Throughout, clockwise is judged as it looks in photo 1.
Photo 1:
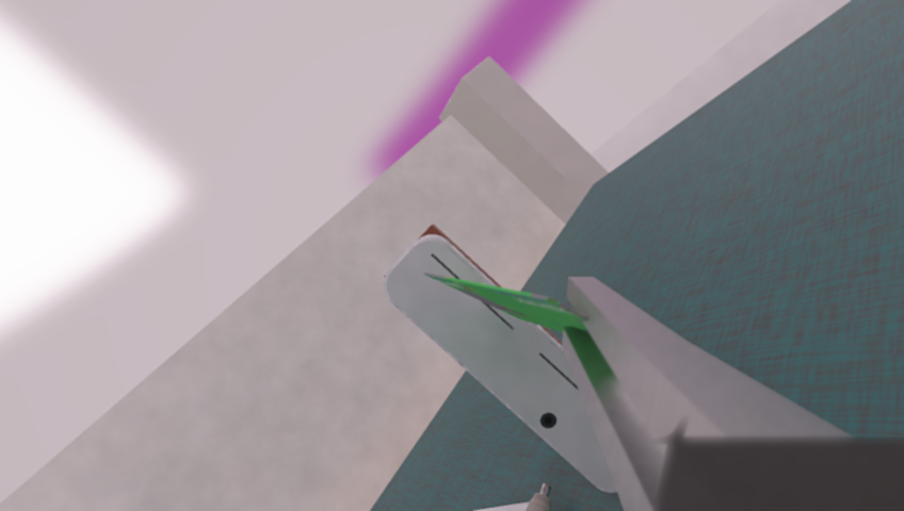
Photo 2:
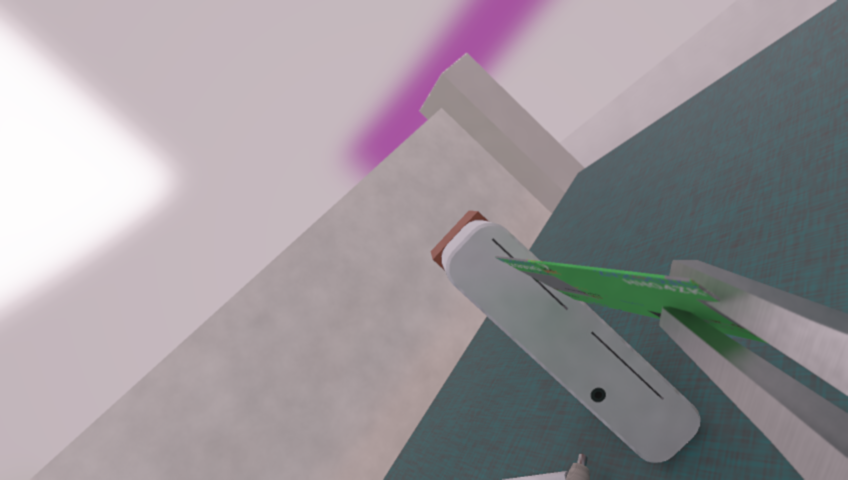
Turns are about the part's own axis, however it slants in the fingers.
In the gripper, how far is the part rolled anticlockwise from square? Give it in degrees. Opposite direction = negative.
-31
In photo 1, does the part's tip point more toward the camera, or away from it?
Away
